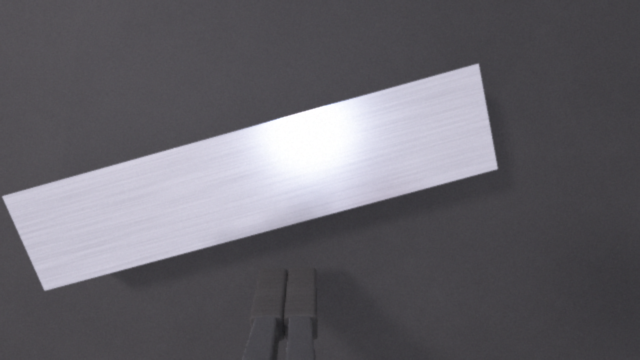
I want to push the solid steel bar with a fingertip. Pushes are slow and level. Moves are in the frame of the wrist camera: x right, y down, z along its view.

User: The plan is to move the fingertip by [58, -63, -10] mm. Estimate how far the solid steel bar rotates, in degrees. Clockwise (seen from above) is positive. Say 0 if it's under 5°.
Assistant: -17
